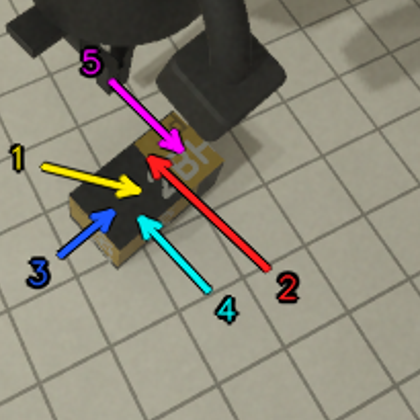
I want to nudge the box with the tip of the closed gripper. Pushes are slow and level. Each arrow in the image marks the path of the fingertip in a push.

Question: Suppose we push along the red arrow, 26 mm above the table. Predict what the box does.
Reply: It slides, and turns counterclockwise by about 25° (seen from above).
